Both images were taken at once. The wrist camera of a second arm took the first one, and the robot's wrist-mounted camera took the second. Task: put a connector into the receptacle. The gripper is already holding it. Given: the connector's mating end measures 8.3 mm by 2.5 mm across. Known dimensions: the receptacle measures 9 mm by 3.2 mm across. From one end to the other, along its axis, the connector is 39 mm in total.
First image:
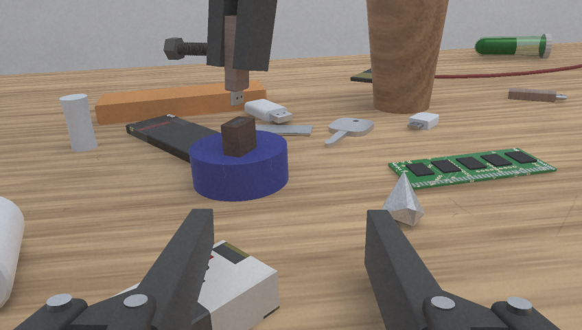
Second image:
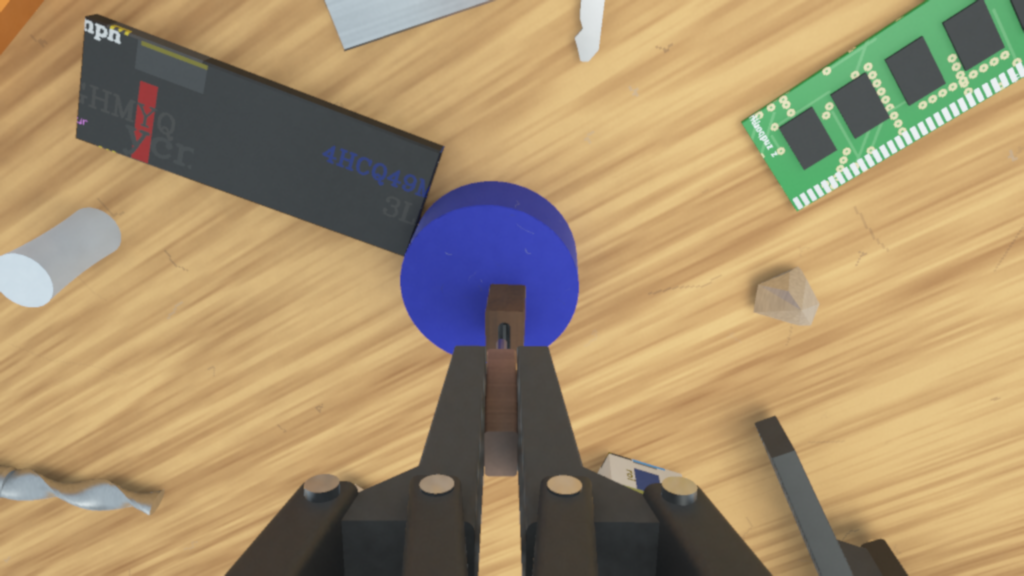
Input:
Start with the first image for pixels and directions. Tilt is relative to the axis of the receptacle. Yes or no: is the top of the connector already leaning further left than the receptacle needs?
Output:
no
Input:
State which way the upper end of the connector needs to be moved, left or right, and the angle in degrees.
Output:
Left, 5 degrees
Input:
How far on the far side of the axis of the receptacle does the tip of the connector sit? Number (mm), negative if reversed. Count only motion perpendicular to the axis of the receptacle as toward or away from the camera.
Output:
1
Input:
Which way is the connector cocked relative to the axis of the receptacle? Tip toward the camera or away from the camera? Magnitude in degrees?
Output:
Toward, 1°
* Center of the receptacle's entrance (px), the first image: (238,121)
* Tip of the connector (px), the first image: (237,104)
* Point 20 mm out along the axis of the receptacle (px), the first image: (234,79)
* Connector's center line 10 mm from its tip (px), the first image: (237,82)
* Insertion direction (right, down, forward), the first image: [0.04, 0.92, 0.39]
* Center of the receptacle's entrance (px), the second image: (504,337)
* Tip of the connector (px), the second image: (501,353)
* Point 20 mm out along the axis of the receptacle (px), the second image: (498,384)
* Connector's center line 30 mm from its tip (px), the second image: (501,427)
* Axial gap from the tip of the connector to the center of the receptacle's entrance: 8 mm
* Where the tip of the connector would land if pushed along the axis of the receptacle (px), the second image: (503,335)
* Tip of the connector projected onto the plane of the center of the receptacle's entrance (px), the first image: (238,121)
